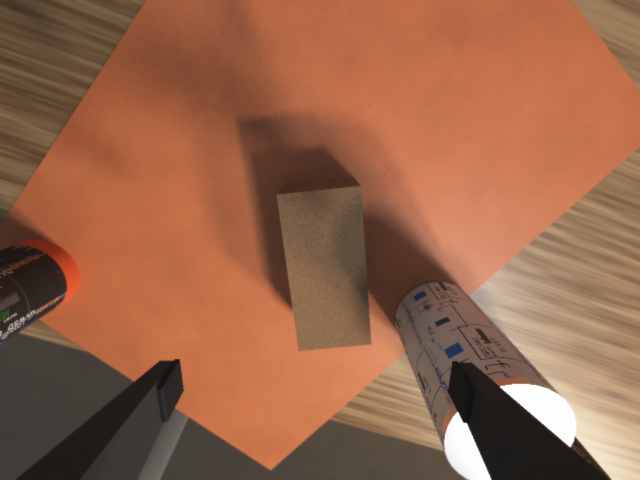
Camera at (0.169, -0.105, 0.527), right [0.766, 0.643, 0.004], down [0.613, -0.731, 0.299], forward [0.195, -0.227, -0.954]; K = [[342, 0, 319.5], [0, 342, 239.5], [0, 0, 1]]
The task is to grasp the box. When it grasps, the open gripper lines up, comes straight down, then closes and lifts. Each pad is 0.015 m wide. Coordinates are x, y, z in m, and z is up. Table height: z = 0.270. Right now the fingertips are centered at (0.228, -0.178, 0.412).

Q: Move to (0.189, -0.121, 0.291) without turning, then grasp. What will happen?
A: A finger catches its edge, and pushes it aside.

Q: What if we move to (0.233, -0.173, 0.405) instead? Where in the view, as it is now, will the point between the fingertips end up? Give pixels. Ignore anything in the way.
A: (332, 364)

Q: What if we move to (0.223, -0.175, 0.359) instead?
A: (312, 301)
